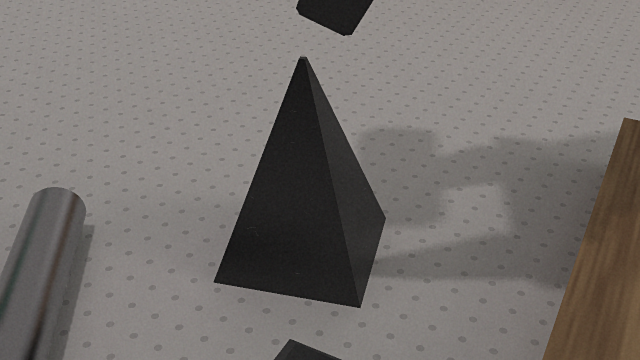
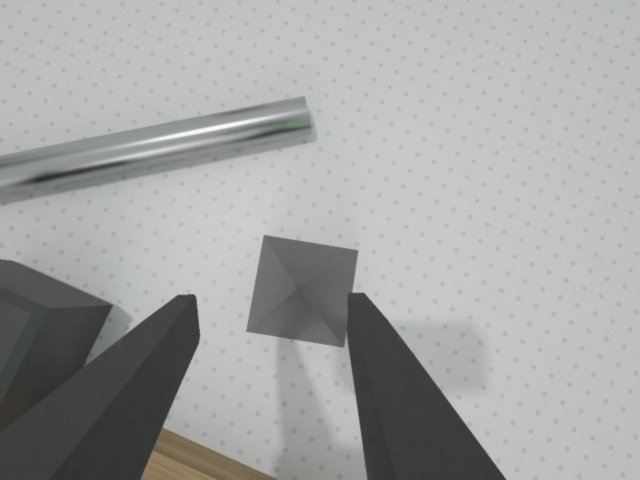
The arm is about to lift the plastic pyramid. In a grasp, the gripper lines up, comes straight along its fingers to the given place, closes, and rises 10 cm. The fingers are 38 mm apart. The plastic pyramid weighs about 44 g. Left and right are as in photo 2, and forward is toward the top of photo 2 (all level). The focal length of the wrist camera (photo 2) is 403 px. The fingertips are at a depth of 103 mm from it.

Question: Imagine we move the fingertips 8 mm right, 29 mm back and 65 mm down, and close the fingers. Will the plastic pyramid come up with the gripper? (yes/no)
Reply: no

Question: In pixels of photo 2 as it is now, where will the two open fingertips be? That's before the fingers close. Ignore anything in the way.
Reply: (261, 379) and (354, 377)

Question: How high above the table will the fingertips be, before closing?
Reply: 21 mm
